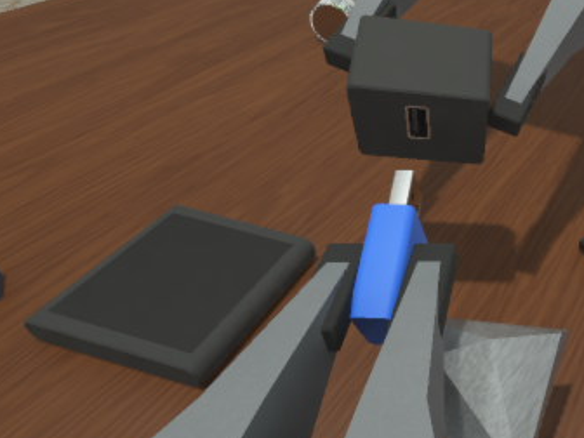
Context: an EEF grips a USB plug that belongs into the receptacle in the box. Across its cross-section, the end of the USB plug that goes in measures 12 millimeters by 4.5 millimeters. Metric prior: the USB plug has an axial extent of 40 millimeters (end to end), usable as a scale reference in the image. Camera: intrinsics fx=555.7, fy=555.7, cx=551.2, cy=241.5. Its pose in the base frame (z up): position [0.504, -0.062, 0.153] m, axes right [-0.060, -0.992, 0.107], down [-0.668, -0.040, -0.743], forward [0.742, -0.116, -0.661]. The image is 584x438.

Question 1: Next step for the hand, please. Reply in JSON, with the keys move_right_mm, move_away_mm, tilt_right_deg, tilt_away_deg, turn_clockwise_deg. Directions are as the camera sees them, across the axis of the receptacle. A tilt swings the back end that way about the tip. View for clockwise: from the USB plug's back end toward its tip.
{"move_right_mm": 0.3, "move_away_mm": 2.5, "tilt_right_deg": 3, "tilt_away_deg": 1, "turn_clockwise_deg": 9}

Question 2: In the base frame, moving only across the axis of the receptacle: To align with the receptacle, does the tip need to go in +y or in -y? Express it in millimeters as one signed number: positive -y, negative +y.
0

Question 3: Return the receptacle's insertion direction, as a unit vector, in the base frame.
[0.94, 0.00, 0.34]

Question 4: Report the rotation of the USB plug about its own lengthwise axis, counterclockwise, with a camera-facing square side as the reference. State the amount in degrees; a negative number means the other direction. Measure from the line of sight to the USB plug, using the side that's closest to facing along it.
+18

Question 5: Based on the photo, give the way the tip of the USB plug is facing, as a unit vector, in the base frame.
[0.95, -0.06, 0.32]

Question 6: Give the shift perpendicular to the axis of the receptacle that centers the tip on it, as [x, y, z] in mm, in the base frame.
[0.9, 0.1, -2.4]
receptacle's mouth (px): (418, 123)
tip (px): (409, 183)
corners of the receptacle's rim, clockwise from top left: (407, 106), (426, 108), (427, 137), (410, 136)
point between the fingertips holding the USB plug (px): (393, 253)
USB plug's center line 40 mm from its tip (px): (380, 331)
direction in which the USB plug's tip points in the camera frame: [0.03, -0.87, 0.50]
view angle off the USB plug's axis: 56°
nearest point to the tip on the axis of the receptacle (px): (410, 189)
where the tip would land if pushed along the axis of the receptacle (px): (417, 117)
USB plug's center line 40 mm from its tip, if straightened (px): (391, 333)
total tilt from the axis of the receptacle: 4°
